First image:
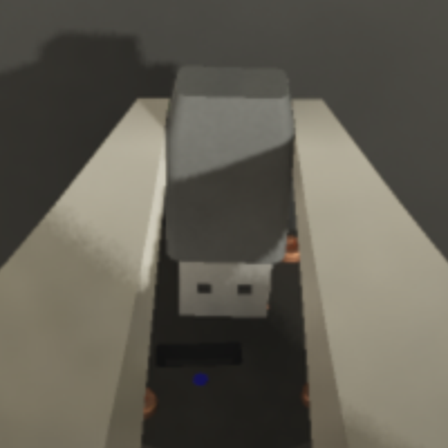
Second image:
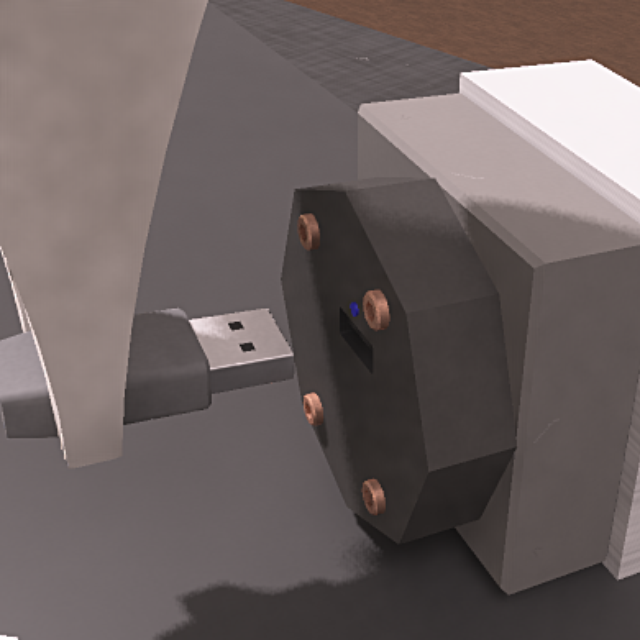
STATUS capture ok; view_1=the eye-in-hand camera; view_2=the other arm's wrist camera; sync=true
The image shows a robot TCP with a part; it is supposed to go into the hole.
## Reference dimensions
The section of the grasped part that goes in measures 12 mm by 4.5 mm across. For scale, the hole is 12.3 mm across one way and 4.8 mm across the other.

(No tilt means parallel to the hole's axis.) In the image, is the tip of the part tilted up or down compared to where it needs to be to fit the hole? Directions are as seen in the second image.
down
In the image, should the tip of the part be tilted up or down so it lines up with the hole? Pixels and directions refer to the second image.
up
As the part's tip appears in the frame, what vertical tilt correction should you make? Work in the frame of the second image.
Tip tilted up
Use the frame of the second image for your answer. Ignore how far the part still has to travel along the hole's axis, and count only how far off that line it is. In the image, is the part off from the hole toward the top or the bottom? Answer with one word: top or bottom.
top
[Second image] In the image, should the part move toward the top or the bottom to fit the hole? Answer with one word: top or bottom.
bottom
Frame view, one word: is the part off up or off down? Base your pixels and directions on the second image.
up
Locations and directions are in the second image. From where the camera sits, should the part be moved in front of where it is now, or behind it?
in front
